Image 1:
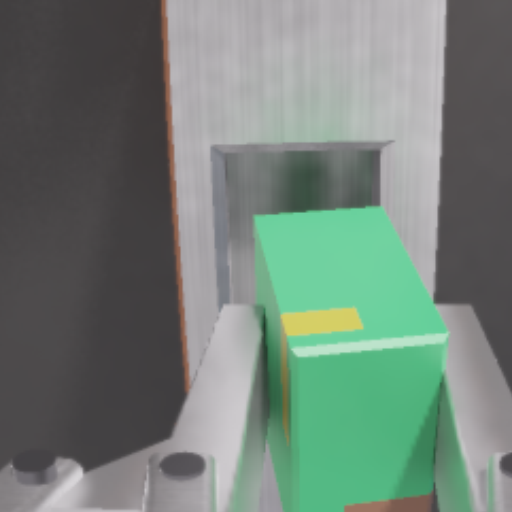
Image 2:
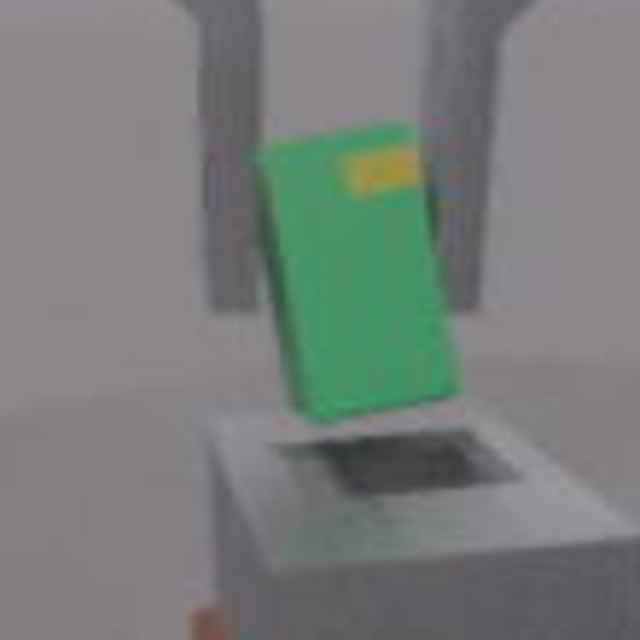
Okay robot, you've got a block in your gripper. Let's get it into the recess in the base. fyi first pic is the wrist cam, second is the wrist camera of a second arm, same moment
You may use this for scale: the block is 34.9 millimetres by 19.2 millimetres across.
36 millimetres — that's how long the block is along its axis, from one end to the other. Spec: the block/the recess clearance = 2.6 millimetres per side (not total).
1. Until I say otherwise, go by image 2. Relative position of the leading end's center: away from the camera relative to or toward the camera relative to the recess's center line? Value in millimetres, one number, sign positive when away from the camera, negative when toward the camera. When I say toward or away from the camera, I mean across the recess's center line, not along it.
2.6
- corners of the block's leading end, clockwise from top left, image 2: [296, 413], [418, 388], [455, 397], [319, 425]
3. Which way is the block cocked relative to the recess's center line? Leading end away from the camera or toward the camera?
toward
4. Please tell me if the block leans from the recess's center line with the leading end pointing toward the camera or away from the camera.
toward
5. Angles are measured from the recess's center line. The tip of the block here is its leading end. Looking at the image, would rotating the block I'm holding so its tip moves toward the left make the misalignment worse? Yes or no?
No
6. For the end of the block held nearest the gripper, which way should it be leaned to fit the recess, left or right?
right
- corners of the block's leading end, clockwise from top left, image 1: [258, 218], [375, 209], [368, 387], [263, 398]
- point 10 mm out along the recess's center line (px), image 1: [307, 300]
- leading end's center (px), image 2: [372, 406]
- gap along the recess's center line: 7.2 mm
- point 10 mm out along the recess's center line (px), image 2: [385, 387]
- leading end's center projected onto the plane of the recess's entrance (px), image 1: [314, 288]
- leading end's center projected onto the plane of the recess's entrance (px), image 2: [375, 459]
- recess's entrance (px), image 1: [304, 273]
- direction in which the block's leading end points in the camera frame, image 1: [-0.19, -0.54, 0.82]
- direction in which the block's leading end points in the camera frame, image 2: [0.19, 0.98, -0.05]
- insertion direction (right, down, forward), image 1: [-0.08, -0.46, 0.89]
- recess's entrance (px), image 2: [389, 462]
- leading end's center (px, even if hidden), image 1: [317, 308]
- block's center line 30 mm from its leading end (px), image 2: [330, 185]
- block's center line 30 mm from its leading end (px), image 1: [357, 428]
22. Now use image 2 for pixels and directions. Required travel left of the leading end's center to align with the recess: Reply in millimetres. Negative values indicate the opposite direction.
-1.9
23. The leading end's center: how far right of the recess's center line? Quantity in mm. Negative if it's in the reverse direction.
-1.9
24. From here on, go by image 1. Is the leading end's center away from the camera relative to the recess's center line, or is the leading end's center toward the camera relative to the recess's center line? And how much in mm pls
away, 3.0 mm
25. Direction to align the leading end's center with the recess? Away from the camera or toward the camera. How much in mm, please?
toward, 3.0 mm
